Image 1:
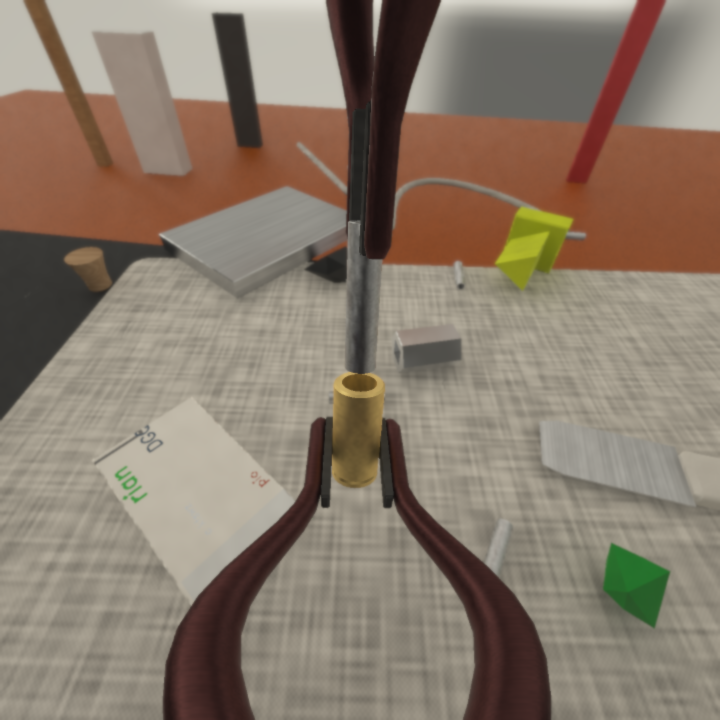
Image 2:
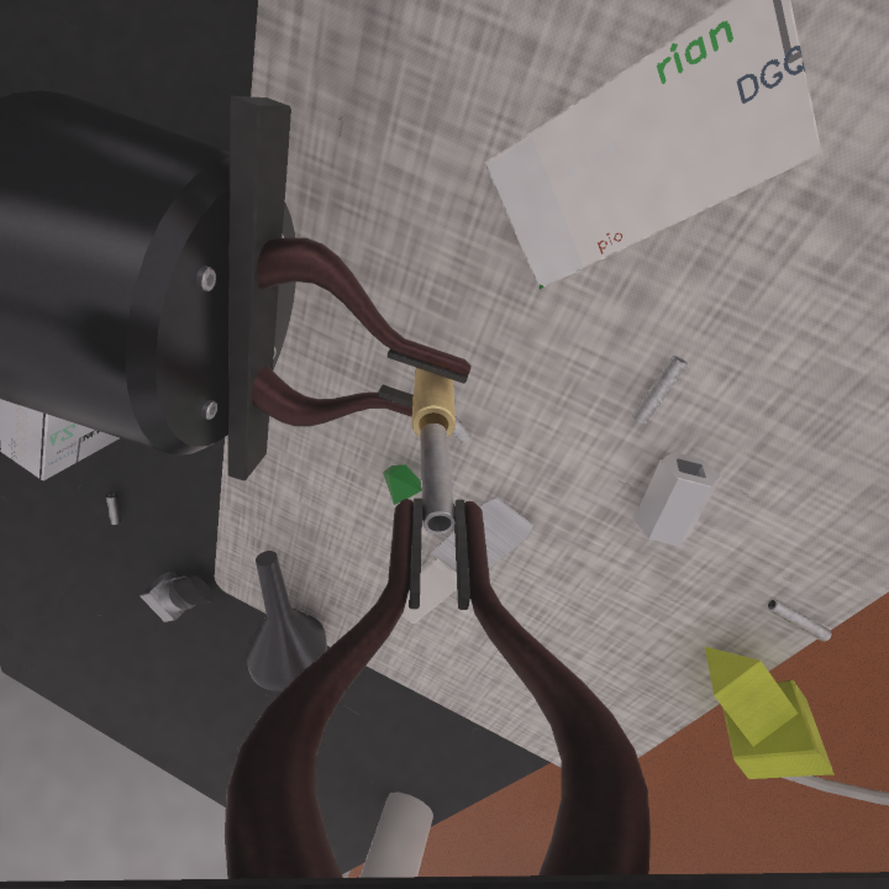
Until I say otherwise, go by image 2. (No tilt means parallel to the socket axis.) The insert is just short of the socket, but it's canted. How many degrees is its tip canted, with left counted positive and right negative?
+2°
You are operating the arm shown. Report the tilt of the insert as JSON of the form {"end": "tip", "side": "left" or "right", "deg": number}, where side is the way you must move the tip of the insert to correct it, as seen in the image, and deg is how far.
{"end": "tip", "side": "right", "deg": 2}
